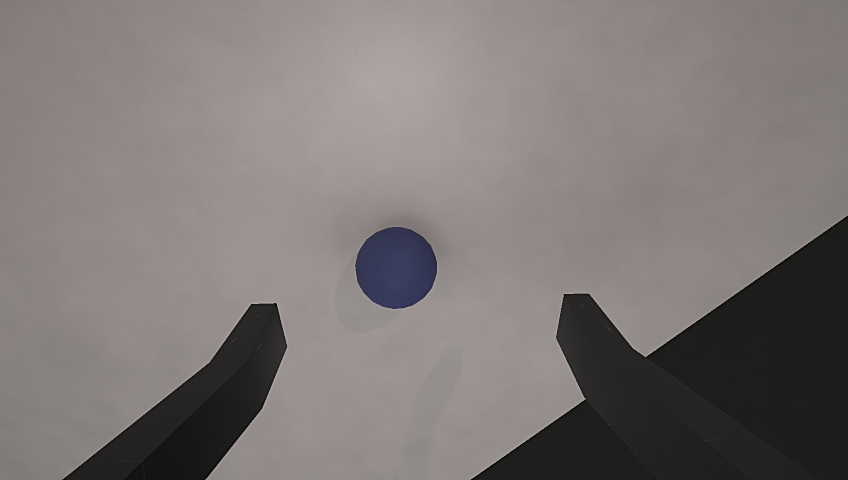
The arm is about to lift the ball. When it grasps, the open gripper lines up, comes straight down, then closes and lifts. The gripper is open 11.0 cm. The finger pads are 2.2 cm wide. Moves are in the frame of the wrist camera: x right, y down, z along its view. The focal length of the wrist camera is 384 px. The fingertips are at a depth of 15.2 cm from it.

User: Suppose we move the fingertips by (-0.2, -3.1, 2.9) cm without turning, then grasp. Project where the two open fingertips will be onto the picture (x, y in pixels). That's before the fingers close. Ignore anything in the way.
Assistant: (300, 247) and (532, 240)

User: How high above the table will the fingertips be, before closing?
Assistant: 2.8 cm

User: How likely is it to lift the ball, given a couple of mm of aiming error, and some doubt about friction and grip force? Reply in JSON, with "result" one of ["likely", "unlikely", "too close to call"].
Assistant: {"result": "too close to call"}

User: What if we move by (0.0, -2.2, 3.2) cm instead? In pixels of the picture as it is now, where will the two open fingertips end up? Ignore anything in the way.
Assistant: (307, 264) and (535, 257)

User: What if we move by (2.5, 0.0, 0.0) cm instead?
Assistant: (345, 325) and (621, 316)

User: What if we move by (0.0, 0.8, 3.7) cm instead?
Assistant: (309, 324) and (533, 317)

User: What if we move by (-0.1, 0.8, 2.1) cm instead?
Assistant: (297, 332) and (540, 324)
